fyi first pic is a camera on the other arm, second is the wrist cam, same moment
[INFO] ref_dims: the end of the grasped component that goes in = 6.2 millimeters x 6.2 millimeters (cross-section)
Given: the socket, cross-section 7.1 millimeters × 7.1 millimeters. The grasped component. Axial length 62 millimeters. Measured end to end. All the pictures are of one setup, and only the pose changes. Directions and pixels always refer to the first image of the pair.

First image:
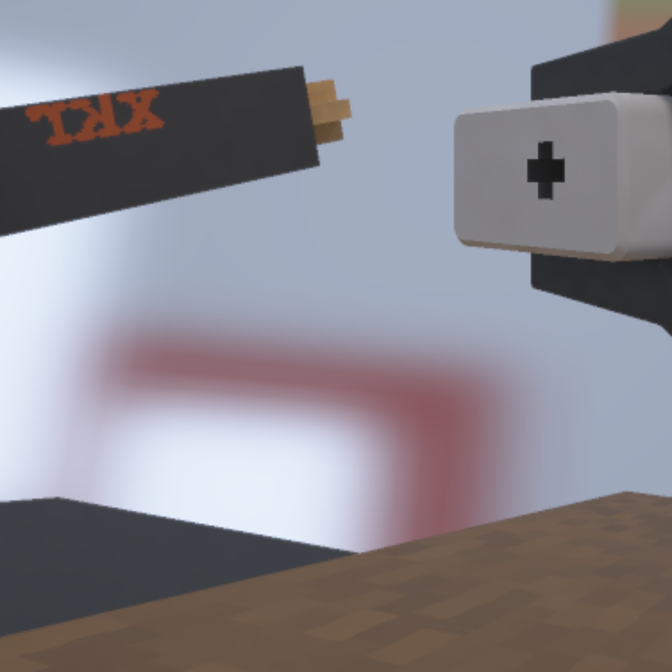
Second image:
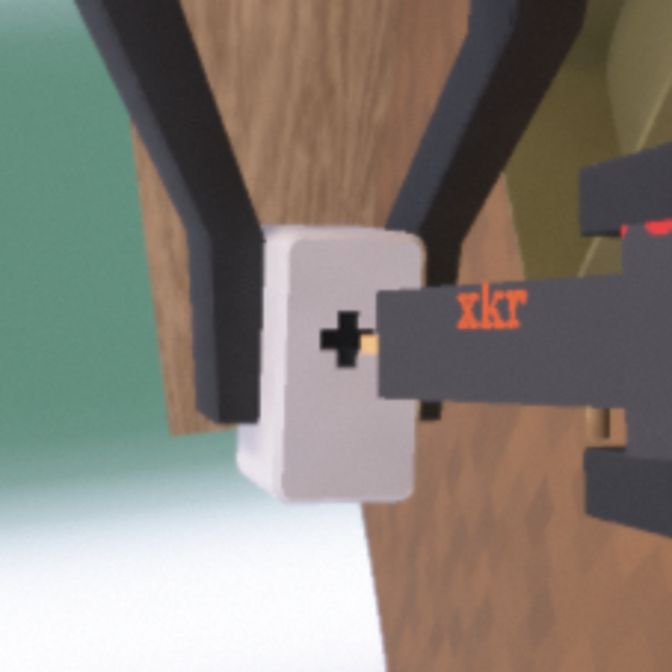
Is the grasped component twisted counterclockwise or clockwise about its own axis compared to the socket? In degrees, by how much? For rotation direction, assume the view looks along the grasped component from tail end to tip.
0.0°
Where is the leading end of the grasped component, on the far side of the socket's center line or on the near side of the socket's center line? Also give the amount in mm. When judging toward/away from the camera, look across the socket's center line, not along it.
Near side, 2.7 mm
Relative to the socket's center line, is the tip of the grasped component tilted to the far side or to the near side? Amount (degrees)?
Far side, 7.5°
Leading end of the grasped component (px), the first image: [333, 110]
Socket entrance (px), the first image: [545, 170]
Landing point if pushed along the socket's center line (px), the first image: [561, 119]
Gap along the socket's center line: 30.5 mm

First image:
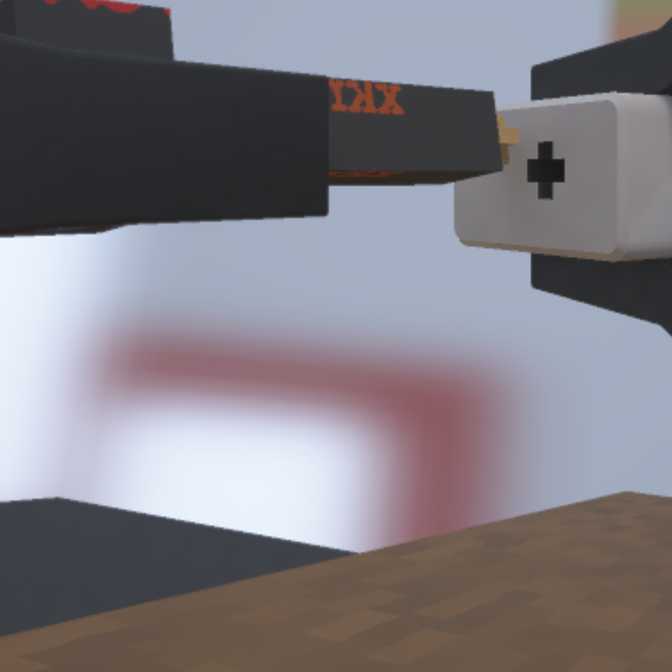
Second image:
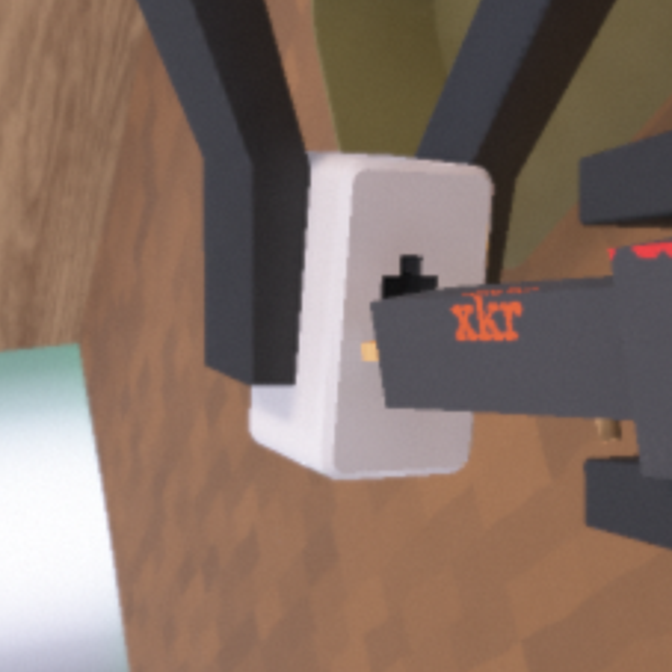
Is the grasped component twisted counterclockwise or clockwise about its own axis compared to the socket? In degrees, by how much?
Counterclockwise, 9.3°
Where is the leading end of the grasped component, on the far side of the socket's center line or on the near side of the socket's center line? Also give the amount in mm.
Far side, 6.0 mm
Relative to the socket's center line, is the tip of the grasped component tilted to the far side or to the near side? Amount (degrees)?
Far side, 9.8°
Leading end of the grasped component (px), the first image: [501, 140]
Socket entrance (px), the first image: [545, 170]
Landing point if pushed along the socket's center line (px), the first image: [515, 141]
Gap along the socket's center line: 2.3 mm

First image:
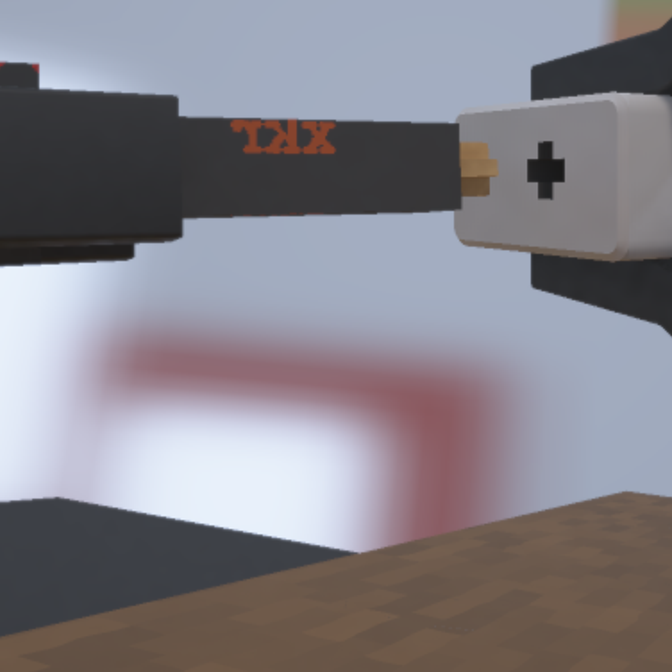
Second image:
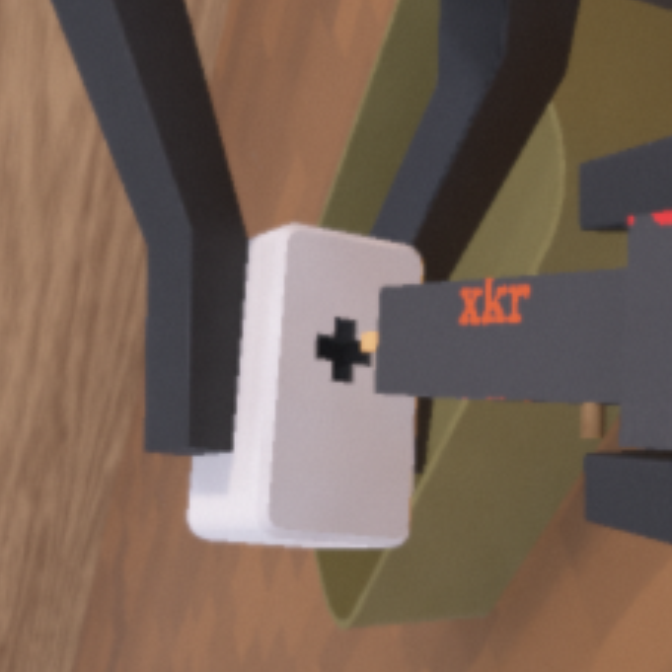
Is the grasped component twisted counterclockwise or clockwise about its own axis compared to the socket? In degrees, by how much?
Counterclockwise, 3.7°
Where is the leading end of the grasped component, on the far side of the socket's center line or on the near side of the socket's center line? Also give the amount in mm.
Far side, 0.3 mm
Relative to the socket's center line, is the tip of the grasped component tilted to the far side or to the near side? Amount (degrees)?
Near side, 6.1°
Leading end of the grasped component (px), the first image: [485, 169]
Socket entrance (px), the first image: [545, 170]
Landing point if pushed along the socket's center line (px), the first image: [543, 170]
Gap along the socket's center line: 8.9 mm

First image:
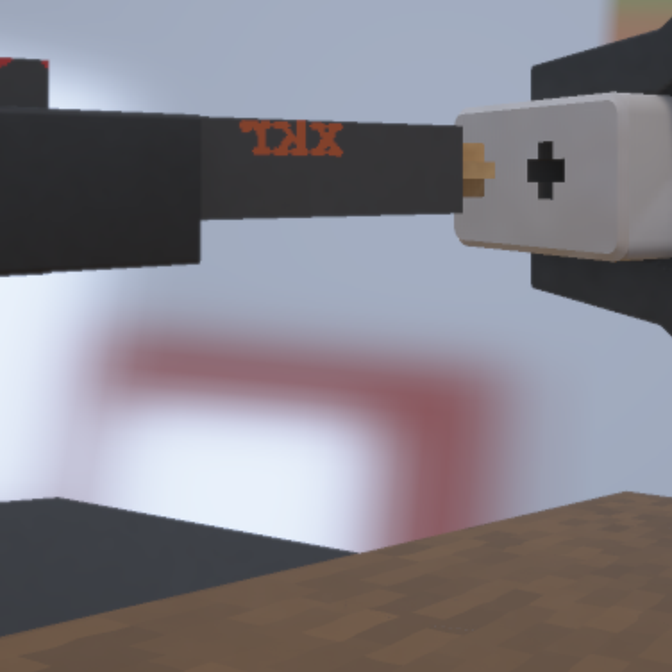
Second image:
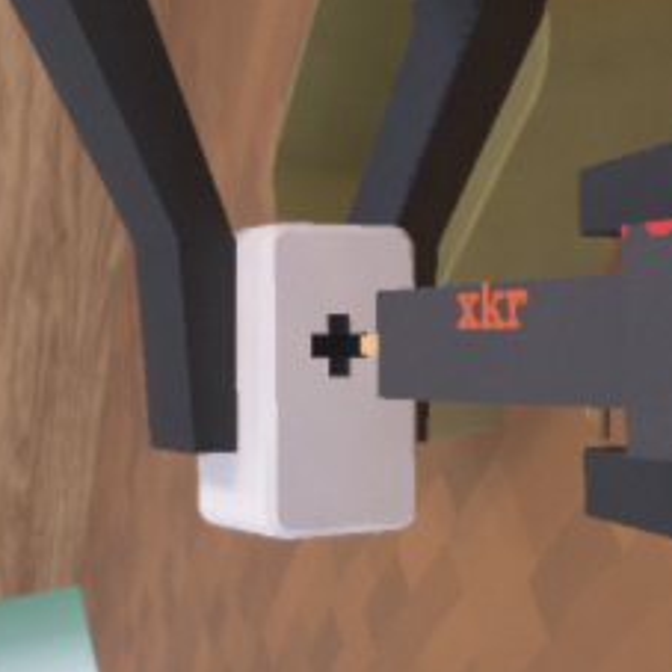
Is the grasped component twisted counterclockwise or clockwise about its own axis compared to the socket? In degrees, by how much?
0.0°
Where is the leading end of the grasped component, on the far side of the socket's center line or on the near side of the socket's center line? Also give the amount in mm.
0.0 mm
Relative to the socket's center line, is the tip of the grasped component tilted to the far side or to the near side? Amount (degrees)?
0.0°
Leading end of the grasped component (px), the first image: [479, 170]
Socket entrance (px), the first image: [545, 170]
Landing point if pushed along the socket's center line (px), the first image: [545, 170]
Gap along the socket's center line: 9.9 mm
